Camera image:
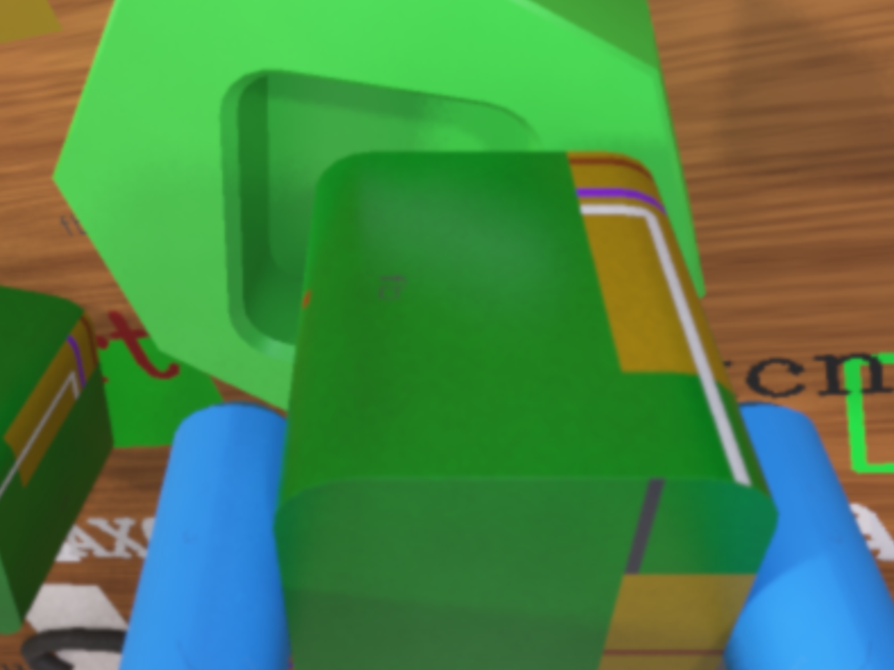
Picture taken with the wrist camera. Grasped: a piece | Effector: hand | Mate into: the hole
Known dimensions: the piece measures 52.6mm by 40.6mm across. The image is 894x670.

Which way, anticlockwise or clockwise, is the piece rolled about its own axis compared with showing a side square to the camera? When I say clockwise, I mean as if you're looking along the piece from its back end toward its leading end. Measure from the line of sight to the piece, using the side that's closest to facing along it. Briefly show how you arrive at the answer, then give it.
Across its leading end, its midline runs from (322, 308) to (632, 308)
Square to the camera, that would run from (324, 320) to (634, 296)
So it's rolled about 6° clockwise
=> Clockwise

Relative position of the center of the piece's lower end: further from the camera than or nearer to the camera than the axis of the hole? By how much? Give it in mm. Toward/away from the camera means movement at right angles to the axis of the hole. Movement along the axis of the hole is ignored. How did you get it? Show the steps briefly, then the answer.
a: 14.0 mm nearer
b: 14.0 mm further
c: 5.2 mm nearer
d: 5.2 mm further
Leading end at (477, 308), hole at (371, 247)
Gap along the axis ≈ 11.7 mm
Pushed straight in, it lands at (485, 246)
Its miss has a component of 26.7 px nearer to the camera
Scale that way ≈ 5.12 px/mm
Offset = 26.7 / 5.12 = 5.2 mm
=> c

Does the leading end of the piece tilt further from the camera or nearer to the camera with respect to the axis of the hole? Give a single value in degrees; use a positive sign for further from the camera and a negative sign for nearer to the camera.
-1

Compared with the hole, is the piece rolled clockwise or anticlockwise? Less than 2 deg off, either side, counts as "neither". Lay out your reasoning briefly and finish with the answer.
Across its leading end, its midline runs from (322, 308) to (632, 308)
Matched to the hole, that would run from (322, 300) to (630, 316)
So it's rolled about 4° anticlockwise
=> Anticlockwise

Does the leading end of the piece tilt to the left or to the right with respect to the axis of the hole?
Left

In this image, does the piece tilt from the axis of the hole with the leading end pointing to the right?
No
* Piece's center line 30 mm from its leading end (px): (499, 540)
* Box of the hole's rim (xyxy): [230, 73, 540, 393]
